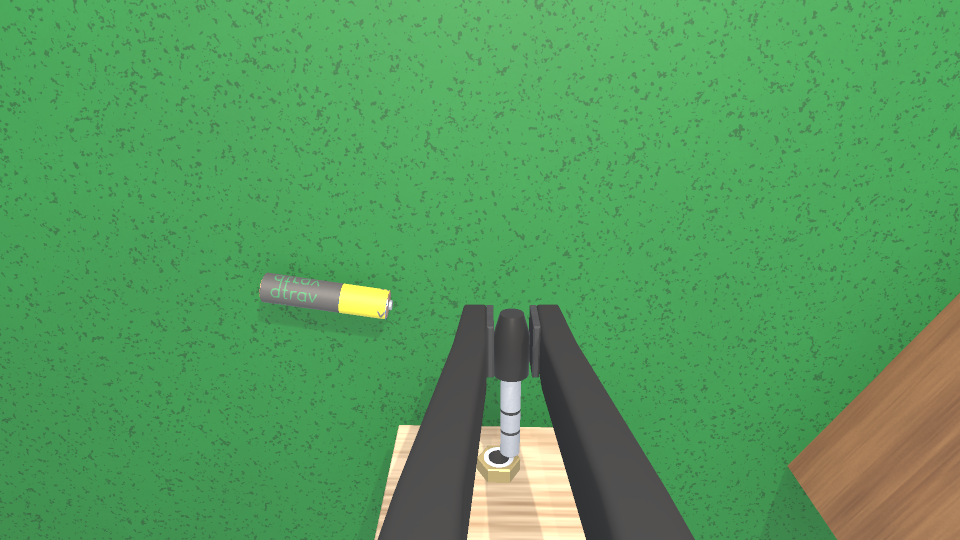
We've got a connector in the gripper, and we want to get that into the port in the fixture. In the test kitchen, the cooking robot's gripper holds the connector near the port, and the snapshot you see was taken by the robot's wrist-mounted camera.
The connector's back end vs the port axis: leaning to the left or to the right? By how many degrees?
Left, 1°
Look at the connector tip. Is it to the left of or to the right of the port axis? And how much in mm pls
Right, 3.6 mm
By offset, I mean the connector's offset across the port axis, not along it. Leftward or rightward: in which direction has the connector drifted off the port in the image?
Rightward
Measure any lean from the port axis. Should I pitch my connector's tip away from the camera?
Yes.
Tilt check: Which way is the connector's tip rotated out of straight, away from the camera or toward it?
The tip is rotated 3° toward the camera.
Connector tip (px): (509, 453)
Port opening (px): (498, 457)
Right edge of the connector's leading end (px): (516, 453)
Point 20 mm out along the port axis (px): (500, 406)
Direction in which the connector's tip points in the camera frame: [0.00, 0.94, 0.34]
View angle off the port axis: 50°
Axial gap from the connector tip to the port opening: 2.0 mm
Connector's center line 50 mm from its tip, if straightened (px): (515, 317)
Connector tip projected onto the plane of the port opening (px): (509, 458)
